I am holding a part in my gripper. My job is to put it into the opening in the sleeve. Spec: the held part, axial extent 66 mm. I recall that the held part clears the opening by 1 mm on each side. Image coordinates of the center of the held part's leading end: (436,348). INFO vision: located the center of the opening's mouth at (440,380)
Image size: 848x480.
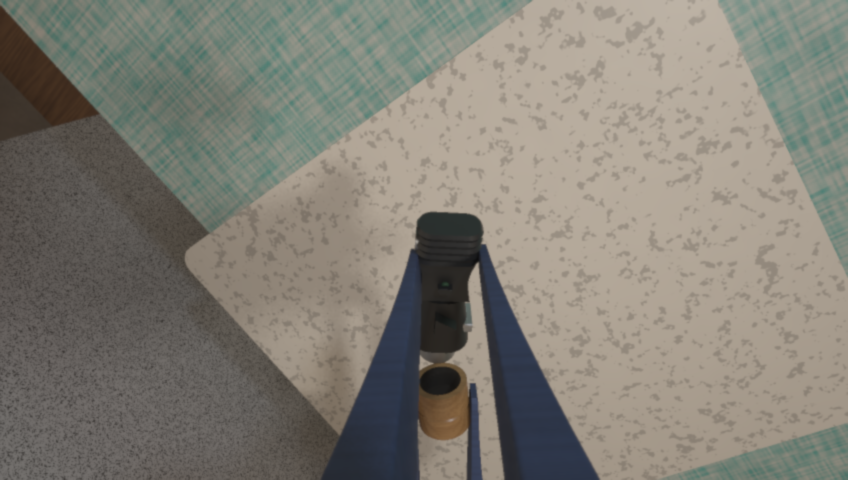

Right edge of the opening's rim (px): (460,377)
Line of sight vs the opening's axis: 49°
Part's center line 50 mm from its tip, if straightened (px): (422,241)
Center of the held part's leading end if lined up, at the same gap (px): (436,348)
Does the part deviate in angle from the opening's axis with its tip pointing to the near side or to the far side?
Far side
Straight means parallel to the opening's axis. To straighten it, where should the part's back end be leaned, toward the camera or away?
It should be leaned away from the camera.
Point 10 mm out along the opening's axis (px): (437,361)
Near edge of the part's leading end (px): (437,363)
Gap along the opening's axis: 1.70 cm
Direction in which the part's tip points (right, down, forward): [-0.06, 0.78, 0.62]
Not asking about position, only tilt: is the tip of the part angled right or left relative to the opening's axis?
Left
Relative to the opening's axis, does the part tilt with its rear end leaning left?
No
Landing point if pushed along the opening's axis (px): (440,380)
